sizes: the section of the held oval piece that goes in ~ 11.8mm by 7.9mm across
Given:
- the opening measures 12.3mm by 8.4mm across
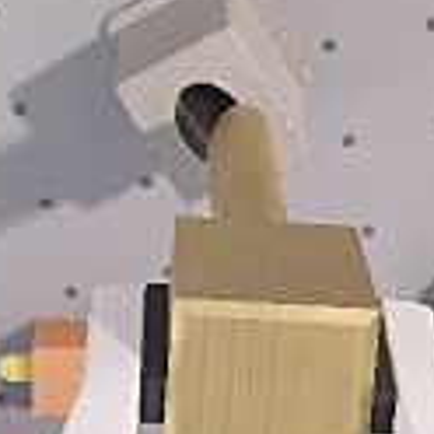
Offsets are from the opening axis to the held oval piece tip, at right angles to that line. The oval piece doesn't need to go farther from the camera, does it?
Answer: No, it doesn't.
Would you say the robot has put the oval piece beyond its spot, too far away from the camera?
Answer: Yes
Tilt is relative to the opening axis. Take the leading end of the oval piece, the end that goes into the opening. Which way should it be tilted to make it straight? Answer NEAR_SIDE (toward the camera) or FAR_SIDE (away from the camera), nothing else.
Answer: NEAR_SIDE
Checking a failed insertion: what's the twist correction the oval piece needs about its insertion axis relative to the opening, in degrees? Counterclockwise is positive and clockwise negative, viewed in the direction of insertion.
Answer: 33.6°
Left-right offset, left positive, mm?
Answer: -3.4 mm
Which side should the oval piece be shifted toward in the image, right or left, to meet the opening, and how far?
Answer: Left, 3.4 mm
